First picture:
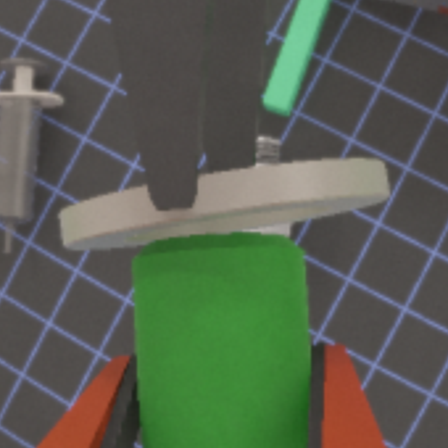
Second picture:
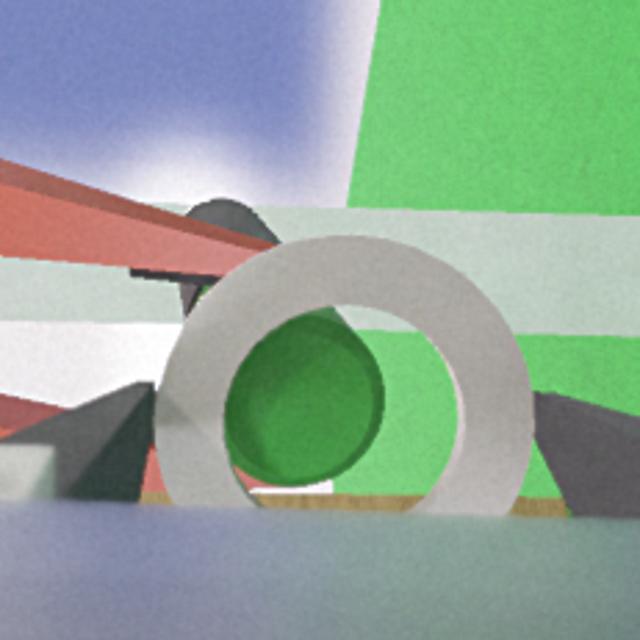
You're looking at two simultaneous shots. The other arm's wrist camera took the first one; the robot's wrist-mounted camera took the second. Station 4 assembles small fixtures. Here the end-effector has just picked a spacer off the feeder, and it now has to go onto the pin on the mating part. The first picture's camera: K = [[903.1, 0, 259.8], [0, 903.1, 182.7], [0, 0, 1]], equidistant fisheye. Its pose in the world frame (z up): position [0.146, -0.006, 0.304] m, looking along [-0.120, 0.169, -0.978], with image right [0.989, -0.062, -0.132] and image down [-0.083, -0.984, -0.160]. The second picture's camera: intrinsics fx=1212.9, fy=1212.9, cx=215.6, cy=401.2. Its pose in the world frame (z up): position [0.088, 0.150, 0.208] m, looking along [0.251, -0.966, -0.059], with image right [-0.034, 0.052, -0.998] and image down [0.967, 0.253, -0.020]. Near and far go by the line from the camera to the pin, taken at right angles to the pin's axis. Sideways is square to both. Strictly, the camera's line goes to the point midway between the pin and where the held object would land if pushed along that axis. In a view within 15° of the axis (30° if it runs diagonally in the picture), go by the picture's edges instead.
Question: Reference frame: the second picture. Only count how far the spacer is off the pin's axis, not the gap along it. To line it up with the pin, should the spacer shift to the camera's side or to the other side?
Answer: the camera's side
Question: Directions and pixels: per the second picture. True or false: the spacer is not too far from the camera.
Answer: False
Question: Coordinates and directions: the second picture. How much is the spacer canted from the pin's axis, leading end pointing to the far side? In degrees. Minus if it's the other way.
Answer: 7
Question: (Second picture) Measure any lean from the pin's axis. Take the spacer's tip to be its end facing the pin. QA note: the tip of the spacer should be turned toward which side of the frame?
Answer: Left
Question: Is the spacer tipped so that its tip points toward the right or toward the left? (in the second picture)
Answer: Its tip points toward the right.
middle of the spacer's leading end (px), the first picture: (227, 225)
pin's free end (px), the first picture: (217, 241)
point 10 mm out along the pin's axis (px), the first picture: (213, 166)
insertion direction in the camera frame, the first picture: [0.06, 0.98, -0.18]
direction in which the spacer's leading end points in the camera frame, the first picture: [0.16, 0.98, -0.10]
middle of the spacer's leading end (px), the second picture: (340, 419)
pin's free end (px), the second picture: (298, 406)
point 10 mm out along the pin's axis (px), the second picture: (309, 429)
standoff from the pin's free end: 2.8 mm
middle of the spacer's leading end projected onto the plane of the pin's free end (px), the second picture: (336, 413)
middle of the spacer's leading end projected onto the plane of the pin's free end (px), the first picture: (228, 245)
